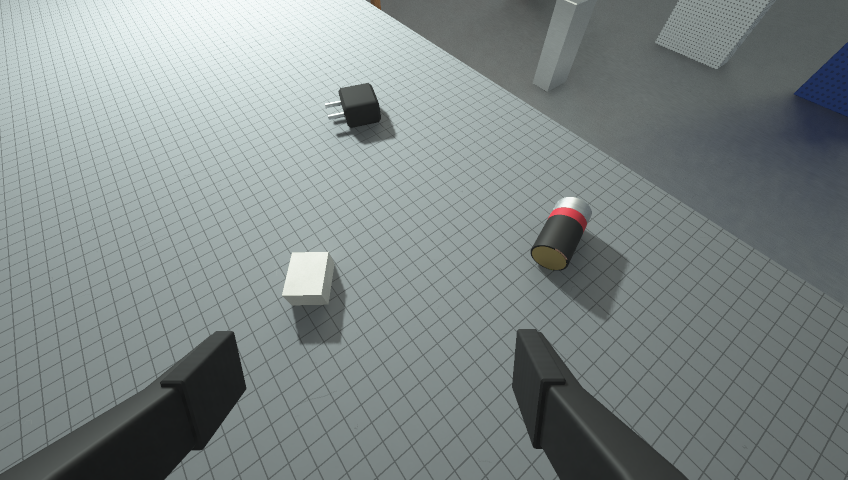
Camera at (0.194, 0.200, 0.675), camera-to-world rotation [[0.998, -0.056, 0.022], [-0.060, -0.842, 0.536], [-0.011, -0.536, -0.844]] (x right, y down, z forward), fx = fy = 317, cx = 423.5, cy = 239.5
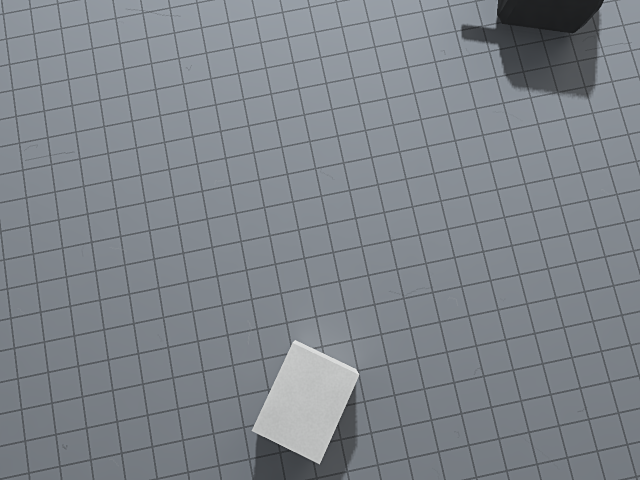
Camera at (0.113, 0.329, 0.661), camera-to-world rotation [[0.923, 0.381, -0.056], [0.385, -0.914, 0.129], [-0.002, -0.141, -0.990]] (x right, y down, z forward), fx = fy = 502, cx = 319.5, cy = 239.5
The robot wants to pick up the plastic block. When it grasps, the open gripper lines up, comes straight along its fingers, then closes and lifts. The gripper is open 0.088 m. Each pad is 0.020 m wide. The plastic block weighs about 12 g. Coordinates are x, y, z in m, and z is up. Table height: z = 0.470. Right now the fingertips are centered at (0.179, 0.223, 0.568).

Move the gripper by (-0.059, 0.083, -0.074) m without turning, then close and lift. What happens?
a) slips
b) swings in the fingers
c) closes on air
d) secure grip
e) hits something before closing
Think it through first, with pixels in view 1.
Open fingertips: (237, 258) and (371, 256)
Their height above the table: 0.024 m
Way in: clear.
The fingers overlap it by 0.001 m from their tips.
Width at the pads: 0.024 m
Once gripped, the pads press on it head-on.
Weight: about 12 g
Center of mass: (310, 278)
The pads can hold that.
Answer: d

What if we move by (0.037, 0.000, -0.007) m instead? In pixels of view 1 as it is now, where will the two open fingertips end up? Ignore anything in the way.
(359, 358) and (615, 356)

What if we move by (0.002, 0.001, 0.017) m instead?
(221, 342) and (534, 340)

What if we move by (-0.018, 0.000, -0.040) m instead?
(244, 383) and (449, 382)

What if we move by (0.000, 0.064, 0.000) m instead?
(278, 205) and (482, 203)
